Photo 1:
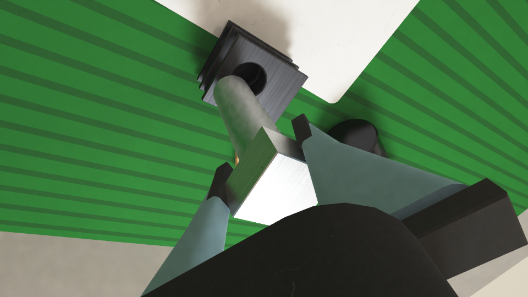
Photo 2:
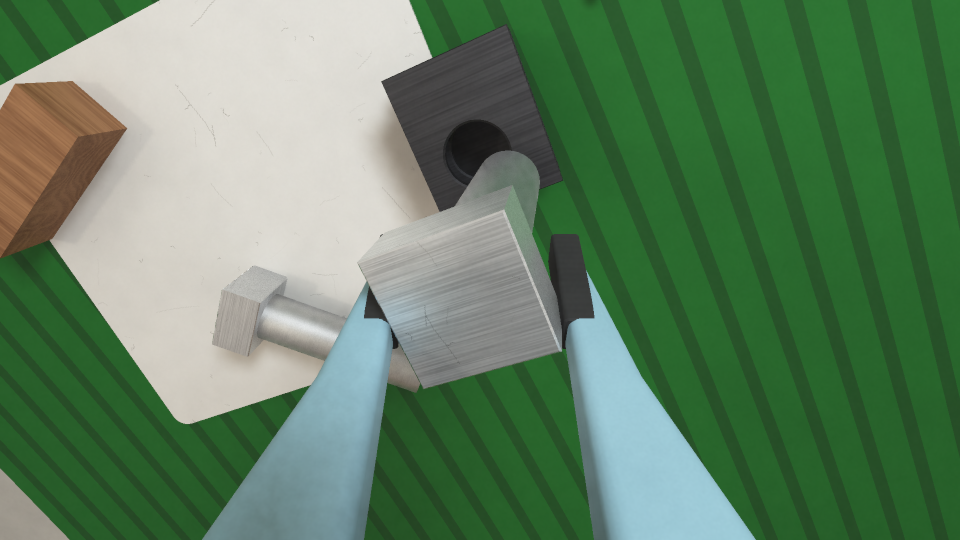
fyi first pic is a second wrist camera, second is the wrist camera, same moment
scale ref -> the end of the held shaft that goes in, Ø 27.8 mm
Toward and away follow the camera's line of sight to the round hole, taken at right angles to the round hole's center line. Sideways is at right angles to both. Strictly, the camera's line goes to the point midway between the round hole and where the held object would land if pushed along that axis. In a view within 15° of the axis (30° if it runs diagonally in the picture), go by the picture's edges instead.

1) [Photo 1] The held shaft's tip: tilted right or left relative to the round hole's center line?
Left

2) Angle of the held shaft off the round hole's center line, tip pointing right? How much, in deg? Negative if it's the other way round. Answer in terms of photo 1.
-3

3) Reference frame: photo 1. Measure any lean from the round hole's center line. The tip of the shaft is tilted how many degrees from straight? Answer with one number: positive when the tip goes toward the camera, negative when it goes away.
-3°
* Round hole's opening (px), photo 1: (248,80)
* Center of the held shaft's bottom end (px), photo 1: (231,92)
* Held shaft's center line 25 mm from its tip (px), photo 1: (238,106)
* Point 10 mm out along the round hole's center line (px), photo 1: (251,86)
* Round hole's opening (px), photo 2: (477,155)
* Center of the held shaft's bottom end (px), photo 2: (508,182)
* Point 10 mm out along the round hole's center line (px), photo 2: (475,159)
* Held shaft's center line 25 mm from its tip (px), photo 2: (502,197)
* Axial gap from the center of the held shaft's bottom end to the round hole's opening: 1.57 cm
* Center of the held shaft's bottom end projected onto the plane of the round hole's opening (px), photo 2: (509,175)
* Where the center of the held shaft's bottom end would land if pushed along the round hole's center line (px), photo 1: (227,84)

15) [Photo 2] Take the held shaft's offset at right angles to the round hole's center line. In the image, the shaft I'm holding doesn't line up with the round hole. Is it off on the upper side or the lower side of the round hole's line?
lower

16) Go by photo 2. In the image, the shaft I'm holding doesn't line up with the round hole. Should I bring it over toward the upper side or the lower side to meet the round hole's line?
upper
